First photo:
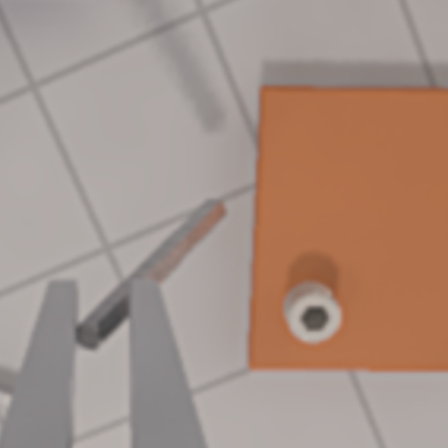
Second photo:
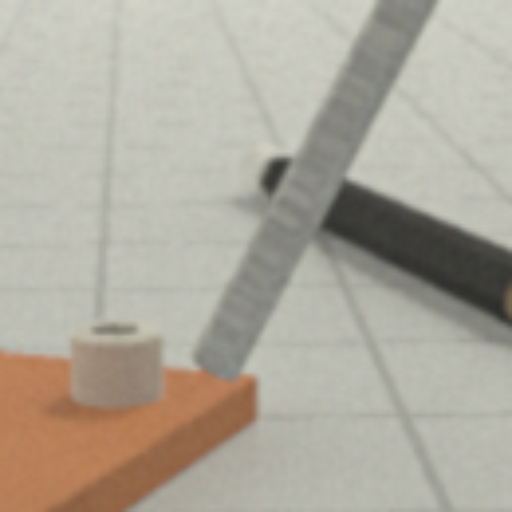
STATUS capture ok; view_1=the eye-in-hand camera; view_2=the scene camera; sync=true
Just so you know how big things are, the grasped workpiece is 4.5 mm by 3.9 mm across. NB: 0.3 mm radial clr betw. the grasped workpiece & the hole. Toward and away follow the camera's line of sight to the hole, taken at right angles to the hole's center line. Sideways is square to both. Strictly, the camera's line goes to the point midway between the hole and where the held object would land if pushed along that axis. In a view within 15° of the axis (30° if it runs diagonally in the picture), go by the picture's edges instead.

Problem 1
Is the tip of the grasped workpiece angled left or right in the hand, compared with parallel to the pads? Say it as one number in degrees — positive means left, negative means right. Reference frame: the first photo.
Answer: -25.2
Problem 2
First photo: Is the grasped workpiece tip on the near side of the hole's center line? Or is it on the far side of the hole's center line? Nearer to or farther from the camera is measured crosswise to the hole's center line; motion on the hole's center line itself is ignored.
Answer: Near side
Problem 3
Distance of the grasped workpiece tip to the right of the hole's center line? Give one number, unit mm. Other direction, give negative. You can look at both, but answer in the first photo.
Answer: -7.9
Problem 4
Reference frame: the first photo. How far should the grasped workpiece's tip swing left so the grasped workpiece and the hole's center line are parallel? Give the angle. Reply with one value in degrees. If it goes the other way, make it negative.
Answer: 27.0
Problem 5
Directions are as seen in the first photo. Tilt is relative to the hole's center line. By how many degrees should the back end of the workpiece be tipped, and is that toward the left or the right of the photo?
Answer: 27.0°, toward the right.
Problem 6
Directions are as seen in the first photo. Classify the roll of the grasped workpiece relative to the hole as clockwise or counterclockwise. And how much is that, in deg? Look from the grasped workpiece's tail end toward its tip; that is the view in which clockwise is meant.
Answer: Hard to tell from this view: probably between 18.0 degrees clockwise and 11.0 degrees counterclockwise. I'd look again from closer, or from another side.
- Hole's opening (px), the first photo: [314, 318]
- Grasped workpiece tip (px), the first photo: [215, 209]
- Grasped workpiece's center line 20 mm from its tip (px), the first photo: [167, 257]
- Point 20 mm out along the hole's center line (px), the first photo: [335, 358]
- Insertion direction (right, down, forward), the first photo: [0.00, -0.28, 0.96]
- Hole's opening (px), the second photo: [116, 329]
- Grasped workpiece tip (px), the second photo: [212, 370]
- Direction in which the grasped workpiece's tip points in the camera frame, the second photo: [-0.42, 0.84, 0.33]
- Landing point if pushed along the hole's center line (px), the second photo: [212, 396]
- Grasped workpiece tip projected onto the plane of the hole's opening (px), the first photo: [214, 206]
